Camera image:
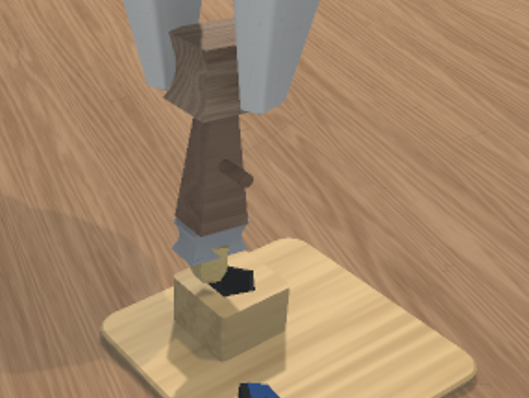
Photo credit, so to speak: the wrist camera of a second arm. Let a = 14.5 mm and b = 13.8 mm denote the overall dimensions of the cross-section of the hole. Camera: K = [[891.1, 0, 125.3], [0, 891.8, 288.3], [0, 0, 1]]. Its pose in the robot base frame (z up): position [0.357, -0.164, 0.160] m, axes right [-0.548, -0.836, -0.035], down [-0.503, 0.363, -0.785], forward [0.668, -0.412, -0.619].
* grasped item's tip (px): (208, 276)
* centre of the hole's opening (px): (231, 280)
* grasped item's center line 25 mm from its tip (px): (212, 200)
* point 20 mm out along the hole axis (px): (234, 225)
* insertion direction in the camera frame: [0.04, 0.78, 0.62]
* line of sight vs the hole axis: 52 degrees
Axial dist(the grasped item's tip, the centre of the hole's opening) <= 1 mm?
no
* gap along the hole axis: 4.4 mm
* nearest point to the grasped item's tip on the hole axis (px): (232, 268)
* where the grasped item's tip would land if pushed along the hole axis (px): (208, 288)
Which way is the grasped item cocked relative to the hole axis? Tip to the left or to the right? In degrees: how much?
1 degree left
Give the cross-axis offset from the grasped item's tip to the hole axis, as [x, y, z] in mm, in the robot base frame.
[-1.2, -7.8, 0.0]
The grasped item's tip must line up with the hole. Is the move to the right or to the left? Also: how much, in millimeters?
6.8 mm right
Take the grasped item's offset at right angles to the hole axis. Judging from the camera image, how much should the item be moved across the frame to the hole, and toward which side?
6.8 mm toward the right
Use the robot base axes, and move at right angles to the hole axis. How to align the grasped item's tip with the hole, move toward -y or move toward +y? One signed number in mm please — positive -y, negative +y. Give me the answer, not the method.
7.8
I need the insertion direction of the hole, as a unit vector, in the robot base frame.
[0.00, 0.00, -1.00]
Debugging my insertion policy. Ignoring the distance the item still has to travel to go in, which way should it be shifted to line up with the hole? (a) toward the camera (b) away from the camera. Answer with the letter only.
b
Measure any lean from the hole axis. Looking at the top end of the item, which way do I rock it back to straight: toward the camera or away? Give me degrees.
Toward the camera, 6°
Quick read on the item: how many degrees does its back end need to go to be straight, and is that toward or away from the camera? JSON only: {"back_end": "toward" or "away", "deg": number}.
{"back_end": "toward", "deg": 6}
